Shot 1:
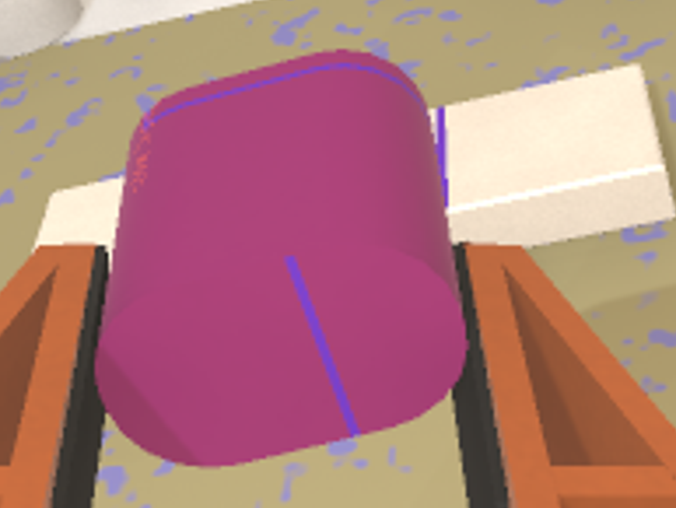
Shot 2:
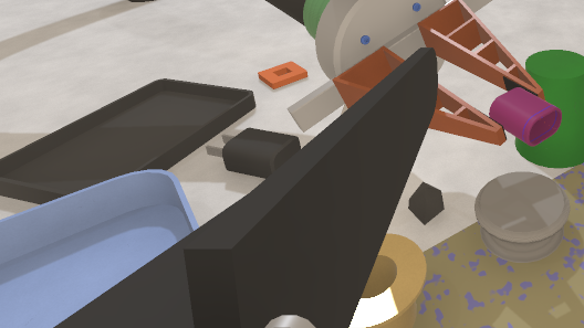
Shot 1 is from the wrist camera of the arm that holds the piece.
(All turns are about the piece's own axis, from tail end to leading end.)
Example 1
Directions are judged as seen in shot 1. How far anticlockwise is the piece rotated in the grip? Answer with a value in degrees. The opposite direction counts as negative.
17
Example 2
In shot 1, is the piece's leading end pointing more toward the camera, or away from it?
Away
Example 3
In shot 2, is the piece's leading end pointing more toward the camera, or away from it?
Toward
